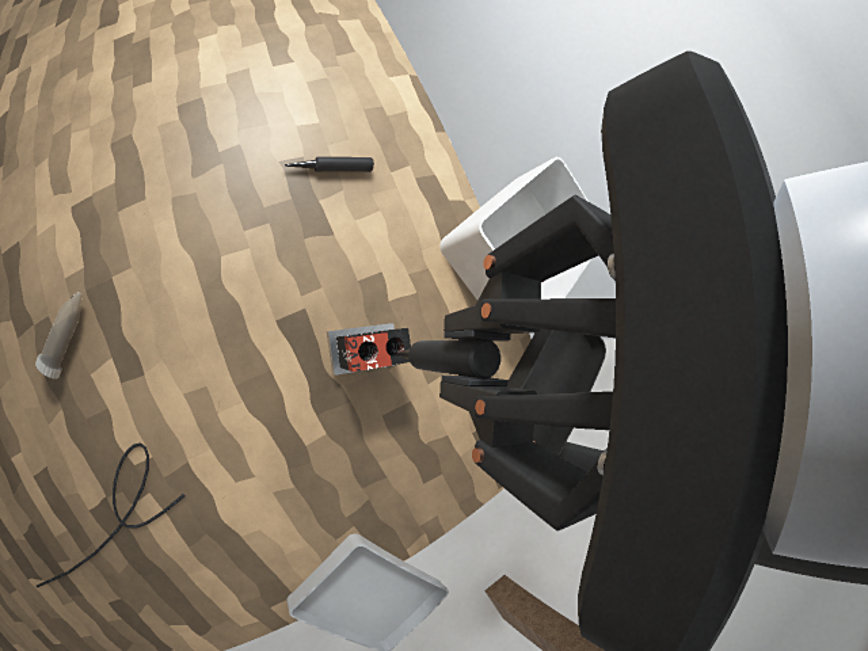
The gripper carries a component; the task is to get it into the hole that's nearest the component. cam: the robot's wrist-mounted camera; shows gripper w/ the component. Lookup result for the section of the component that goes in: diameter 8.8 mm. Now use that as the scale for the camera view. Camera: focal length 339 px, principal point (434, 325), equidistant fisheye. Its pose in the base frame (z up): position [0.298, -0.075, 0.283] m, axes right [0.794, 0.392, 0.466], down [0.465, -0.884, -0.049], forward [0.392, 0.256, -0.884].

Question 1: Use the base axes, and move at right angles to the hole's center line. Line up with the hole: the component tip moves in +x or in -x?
-x
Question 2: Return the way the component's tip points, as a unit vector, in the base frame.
[0.00, 0.00, -1.00]
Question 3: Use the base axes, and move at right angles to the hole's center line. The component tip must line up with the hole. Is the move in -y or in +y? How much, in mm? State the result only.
-y, 1 mm
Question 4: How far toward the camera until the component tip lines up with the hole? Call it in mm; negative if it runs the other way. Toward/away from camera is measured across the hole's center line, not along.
3
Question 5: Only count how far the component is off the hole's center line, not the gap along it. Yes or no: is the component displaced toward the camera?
No
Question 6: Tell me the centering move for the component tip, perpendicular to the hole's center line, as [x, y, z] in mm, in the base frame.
[-2.5, -1.0, 0.0]
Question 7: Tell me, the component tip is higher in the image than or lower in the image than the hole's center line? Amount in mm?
0 mm
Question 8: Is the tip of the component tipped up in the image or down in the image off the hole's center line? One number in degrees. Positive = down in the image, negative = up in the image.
0.0
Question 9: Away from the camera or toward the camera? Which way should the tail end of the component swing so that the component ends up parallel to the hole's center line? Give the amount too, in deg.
0.0°
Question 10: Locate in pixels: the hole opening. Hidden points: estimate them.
(368, 351)
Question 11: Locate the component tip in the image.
(399, 353)
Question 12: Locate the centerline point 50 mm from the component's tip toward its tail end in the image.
(443, 356)
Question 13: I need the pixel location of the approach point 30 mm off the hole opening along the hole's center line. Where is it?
(382, 352)
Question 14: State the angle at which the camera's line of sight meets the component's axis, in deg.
22.0°
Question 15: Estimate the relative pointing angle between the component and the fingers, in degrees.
0.0°
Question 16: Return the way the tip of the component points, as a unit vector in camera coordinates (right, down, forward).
[-0.47, 0.05, 0.88]
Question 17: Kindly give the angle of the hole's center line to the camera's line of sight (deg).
16.7°
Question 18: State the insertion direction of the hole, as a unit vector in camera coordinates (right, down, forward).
[-0.47, 0.05, 0.88]
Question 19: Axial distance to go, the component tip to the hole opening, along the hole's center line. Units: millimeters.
Hard to tell at this size: about 38 to 63 mm. A closer look would settle it.
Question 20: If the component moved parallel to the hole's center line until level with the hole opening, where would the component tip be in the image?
(371, 351)
